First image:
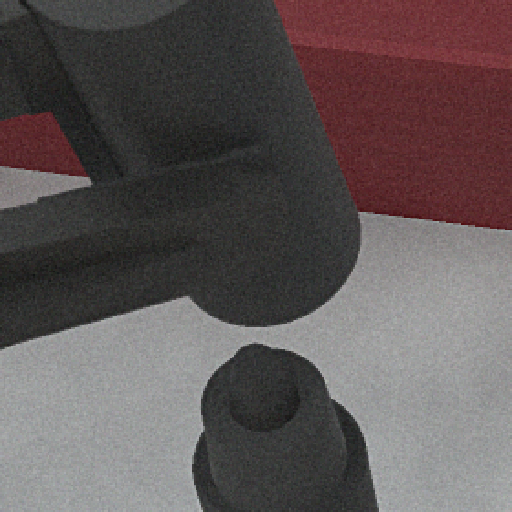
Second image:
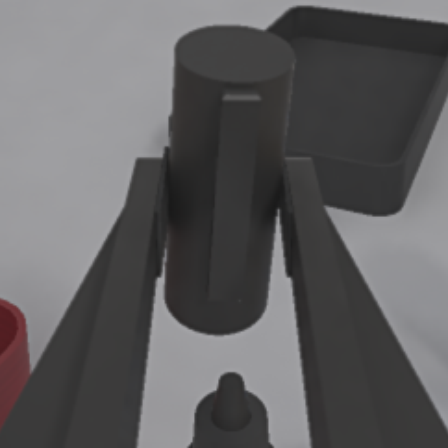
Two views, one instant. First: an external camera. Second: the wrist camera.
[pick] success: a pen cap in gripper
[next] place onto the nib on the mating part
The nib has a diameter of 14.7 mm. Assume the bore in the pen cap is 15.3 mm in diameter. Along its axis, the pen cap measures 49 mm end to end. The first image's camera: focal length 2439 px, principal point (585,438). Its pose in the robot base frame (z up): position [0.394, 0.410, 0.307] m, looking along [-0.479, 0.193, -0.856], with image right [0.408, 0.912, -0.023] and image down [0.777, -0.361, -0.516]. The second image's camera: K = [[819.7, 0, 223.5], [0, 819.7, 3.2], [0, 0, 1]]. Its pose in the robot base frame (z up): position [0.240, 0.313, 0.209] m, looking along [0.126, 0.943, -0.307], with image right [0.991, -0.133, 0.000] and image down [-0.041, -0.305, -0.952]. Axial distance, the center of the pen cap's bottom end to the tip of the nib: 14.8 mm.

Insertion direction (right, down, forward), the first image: [0.02, 0.52, 0.86]
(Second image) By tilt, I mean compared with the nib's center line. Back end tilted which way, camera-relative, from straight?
Toward the camera.
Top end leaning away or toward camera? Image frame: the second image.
toward
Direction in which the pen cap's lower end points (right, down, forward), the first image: [0.12, 0.43, 0.90]
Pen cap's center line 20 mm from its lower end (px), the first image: (215,133)
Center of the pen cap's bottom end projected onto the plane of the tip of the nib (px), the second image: (216,364)
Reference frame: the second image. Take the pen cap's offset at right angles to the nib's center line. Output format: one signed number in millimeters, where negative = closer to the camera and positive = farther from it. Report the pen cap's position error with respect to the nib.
4
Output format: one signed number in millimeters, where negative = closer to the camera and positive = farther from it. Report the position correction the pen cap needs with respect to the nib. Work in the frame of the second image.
-4
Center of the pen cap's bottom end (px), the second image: (215,296)
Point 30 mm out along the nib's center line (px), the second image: (231,235)
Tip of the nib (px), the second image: (231,380)
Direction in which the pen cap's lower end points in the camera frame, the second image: [-0.06, 0.91, 0.42]
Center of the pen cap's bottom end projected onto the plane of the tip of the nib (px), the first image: (288,329)
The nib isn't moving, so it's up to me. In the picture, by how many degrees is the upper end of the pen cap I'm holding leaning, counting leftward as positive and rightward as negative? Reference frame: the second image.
-4°
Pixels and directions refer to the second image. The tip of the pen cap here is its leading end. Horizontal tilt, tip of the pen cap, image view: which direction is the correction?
Right
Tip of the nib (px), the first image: (254,361)
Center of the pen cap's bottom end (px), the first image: (268,245)
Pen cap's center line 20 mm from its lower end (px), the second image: (222,205)
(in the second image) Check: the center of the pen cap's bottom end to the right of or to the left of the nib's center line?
Left
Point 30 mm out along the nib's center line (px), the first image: (208,181)
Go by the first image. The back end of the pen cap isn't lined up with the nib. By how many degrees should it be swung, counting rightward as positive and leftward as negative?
+7°
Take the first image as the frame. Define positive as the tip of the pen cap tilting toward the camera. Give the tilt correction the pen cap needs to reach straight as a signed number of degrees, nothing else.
4
